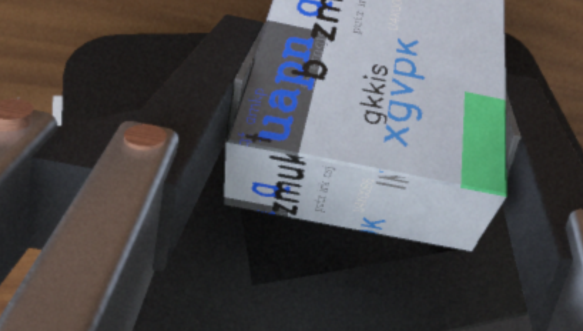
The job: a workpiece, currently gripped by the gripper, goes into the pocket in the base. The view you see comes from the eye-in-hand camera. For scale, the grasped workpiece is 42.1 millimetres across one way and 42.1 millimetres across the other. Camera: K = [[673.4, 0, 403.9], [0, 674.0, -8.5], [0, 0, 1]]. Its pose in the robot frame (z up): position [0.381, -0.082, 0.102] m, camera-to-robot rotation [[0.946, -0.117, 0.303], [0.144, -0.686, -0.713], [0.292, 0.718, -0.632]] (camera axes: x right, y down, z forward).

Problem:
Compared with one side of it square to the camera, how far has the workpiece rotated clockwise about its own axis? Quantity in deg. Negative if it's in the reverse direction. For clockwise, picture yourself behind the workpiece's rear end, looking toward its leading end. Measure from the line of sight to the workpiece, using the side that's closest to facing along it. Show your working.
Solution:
Across its leading end, its midline runs from (256, 101) to (473, 145)
Square to the camera, that would run from (259, 92) to (472, 155)
So it's rolled about 6° anticlockwise
Final answer: -6

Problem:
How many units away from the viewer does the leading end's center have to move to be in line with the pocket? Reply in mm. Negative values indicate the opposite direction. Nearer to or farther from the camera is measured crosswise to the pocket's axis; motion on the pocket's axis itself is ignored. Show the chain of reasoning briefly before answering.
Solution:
Leading end at (366, 123), pocket at (343, 160)
Gap along the axis ≈ 12.6 mm
Pushed straight in, it lands at (348, 159)
Its miss has a component of 3.3 px away from the viewer
Scale that way ≈ 4.2 px/mm
Offset = 3.3 / 4.2 = 0.8 mm
Final answer: -0.8

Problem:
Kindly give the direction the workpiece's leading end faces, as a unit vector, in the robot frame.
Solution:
[-0.06, -1.00, -0.01]

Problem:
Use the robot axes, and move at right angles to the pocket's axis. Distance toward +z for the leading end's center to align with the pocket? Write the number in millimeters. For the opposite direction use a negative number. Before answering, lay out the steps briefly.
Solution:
Move to the right ≈ -0.9 mm, along [0.79, -0.15, 0.60]
Move away from the viewer ≈ -0.8 mm, along [0.59, -0.11, -0.80]
z: -0.9 × 0.6 + -0.8 × -0.8 = 0.1 mm
Final answer: +0.1

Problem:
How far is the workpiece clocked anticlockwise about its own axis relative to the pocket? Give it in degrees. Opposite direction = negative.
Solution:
-23

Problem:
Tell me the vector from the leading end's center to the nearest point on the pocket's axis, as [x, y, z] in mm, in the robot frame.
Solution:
[-1.2, 0.2, 0.1]

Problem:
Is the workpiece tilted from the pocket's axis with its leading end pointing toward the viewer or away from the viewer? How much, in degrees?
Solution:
Away, 5°

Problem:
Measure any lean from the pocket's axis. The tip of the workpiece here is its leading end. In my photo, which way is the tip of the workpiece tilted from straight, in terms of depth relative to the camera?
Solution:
Away from the camera

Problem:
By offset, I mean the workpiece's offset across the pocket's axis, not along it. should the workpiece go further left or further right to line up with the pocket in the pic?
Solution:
further left

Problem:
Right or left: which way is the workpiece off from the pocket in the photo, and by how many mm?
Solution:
Right, 0.9 mm

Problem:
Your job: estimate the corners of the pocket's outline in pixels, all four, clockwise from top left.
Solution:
(221, 79), (408, 71), (473, 246), (252, 285)

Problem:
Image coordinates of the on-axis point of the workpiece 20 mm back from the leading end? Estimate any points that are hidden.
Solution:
(385, 58)

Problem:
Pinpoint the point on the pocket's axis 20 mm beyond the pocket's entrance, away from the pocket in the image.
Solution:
(371, 101)

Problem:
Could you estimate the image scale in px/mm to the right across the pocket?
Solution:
5.0

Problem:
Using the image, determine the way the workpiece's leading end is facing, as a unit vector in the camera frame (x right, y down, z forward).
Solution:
[-0.20, 0.69, 0.70]
